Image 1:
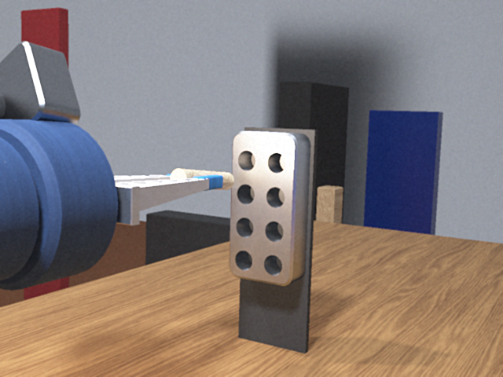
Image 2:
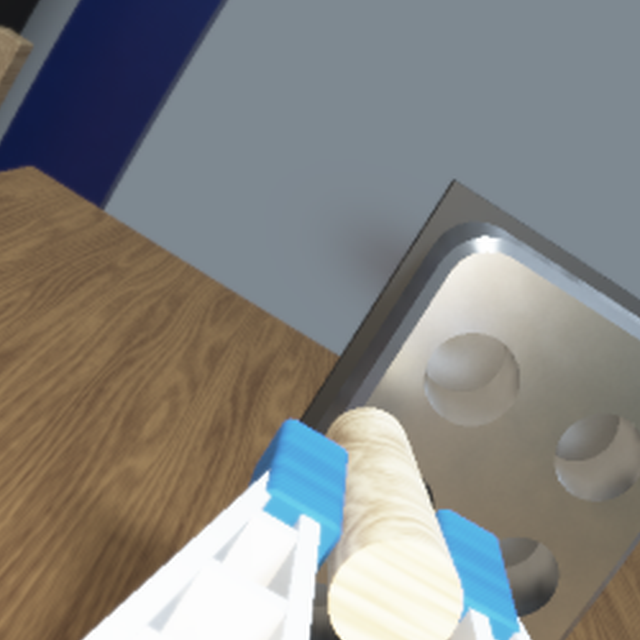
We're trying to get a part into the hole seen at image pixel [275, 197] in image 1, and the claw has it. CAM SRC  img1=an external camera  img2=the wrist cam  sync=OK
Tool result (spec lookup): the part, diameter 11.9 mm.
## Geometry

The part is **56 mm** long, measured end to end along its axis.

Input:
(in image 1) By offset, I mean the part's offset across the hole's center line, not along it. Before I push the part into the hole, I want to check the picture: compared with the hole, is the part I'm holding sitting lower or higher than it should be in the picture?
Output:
higher

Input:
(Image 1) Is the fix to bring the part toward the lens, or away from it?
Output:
Toward the lens, 30.2 mm.

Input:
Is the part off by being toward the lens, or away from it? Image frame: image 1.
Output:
Away from the lens, 30.2 mm.

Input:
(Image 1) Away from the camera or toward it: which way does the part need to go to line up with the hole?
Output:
toward

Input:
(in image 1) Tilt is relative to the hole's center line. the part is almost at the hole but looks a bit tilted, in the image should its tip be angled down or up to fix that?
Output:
its tip should be angled up.

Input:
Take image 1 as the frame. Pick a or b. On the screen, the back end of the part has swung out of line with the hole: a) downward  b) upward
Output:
b

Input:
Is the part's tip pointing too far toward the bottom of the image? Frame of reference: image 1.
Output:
Yes

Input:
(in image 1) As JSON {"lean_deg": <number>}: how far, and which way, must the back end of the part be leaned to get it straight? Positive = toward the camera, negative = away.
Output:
{"lean_deg": -2}
